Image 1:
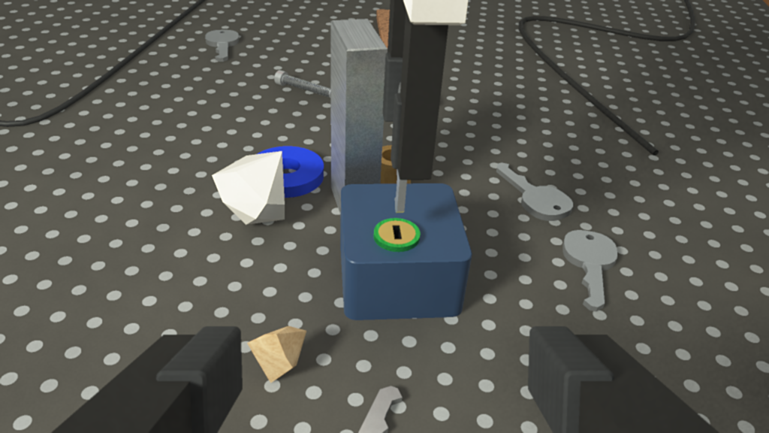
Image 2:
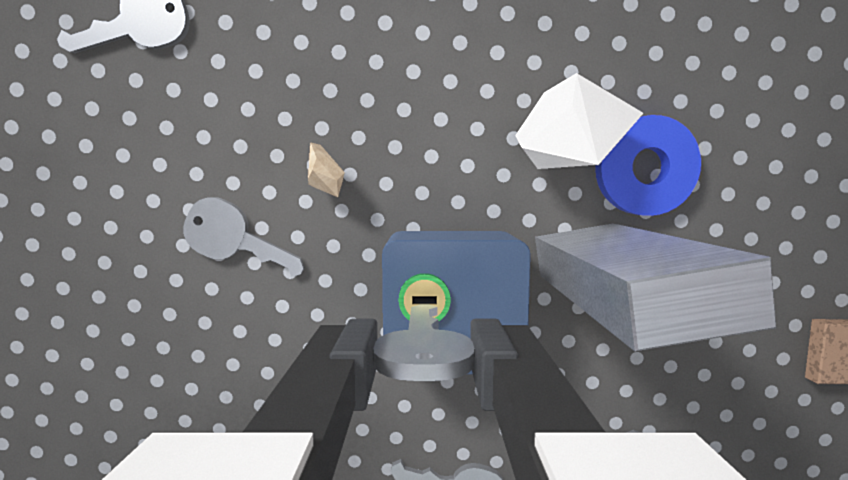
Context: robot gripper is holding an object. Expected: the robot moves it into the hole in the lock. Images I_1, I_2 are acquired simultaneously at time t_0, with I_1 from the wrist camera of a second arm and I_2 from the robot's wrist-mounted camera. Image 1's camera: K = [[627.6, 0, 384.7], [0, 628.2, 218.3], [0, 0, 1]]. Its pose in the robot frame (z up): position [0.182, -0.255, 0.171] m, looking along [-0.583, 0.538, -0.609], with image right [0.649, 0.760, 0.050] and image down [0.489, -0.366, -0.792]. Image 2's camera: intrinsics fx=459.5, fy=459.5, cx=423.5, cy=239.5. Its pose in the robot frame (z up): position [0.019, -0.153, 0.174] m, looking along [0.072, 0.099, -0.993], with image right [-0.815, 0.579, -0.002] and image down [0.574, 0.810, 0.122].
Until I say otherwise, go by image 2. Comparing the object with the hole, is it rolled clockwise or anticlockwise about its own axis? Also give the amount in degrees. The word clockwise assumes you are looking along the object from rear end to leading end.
0 deg
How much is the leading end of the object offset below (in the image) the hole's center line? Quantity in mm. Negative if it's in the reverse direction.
0.1
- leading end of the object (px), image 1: [398, 210]
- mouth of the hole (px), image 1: [397, 232]
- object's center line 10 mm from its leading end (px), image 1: [400, 189]
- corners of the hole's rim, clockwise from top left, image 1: [392, 225], [399, 225], [402, 239], [394, 239]
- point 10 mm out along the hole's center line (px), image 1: [398, 212]
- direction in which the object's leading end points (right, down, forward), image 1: [-0.05, 0.79, 0.61]
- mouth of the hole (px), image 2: [424, 300]
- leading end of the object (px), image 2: [424, 308]
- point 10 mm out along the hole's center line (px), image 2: [424, 307]
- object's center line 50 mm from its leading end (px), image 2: [423, 369]
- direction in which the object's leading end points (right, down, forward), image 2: [0.01, -0.12, 0.99]
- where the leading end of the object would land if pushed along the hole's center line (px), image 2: [424, 300]
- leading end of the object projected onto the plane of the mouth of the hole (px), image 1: [397, 232]
